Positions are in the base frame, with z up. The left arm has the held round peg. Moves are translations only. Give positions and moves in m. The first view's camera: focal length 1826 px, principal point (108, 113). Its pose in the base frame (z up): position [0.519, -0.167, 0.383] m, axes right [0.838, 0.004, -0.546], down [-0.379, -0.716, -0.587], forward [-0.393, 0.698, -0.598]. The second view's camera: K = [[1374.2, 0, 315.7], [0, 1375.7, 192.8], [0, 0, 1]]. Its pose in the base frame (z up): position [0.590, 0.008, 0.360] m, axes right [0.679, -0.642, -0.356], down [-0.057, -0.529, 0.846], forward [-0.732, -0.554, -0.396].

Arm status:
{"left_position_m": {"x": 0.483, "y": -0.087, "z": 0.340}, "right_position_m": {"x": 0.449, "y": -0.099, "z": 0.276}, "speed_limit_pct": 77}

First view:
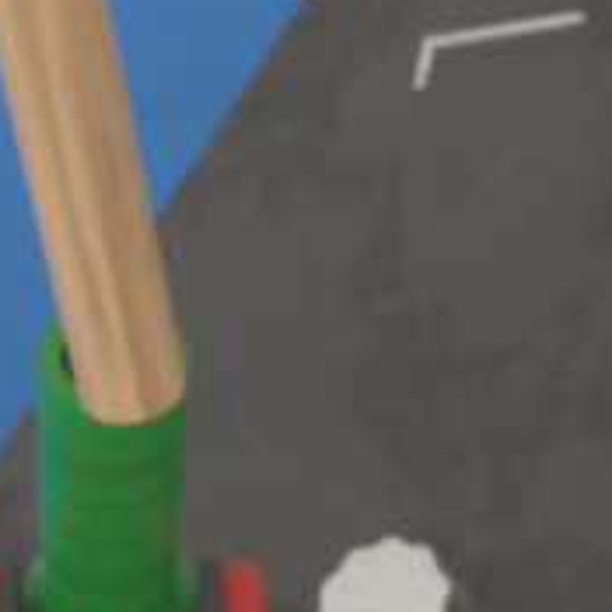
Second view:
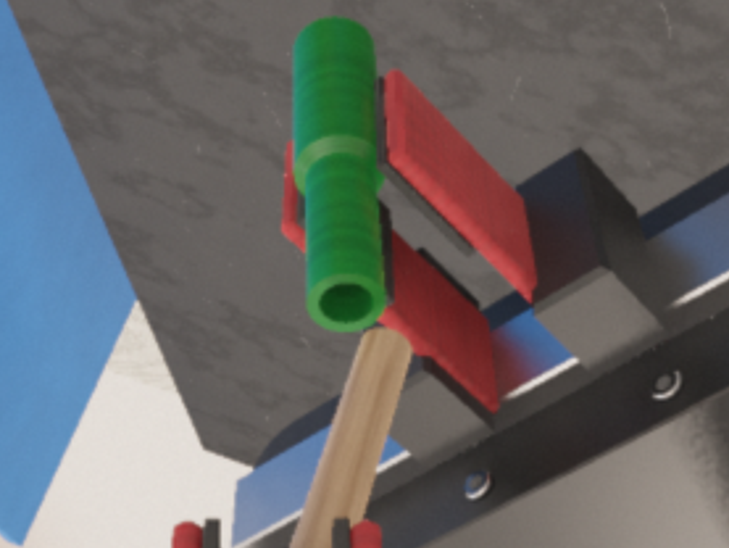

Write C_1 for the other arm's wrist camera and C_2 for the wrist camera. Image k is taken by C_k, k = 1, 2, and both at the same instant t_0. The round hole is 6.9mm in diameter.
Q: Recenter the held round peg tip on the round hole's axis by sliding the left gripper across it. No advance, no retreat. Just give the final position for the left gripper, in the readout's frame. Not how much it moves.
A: {"x": 0.482, "y": -0.081, "z": 0.340}
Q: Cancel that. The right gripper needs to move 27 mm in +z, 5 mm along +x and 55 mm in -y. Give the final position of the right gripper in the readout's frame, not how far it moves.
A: {"x": 0.454, "y": -0.154, "z": 0.303}
